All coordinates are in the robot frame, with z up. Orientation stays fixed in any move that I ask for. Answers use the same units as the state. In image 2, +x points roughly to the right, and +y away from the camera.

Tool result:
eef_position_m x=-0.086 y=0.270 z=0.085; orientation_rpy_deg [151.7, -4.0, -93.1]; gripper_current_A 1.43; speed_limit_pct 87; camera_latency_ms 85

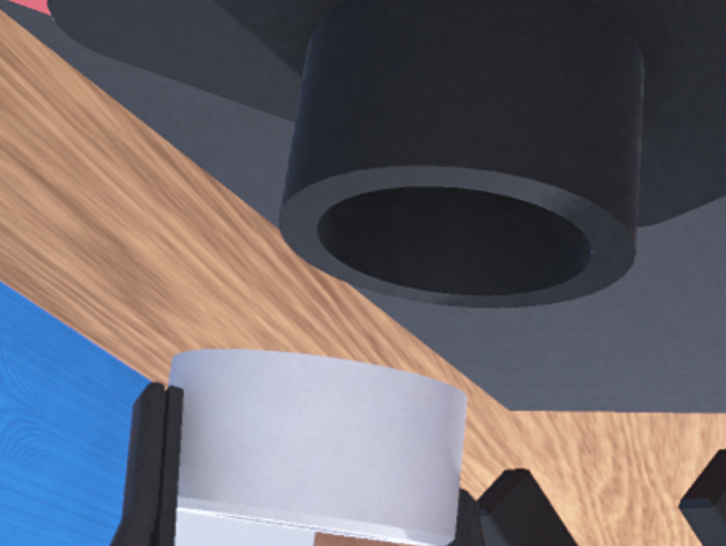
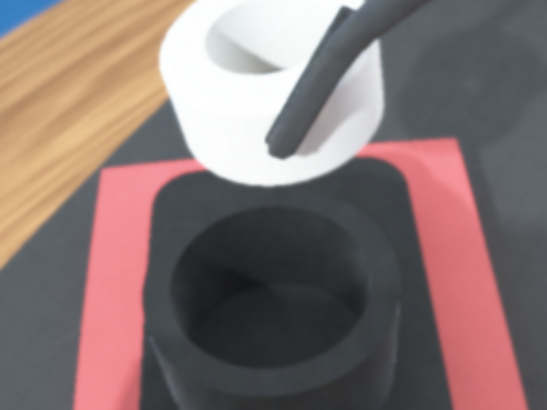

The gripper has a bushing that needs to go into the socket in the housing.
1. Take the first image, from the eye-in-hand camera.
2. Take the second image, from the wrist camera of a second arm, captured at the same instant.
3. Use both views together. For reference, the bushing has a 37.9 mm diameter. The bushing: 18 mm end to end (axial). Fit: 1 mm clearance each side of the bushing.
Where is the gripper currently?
x=-0.086 y=0.270 z=0.085
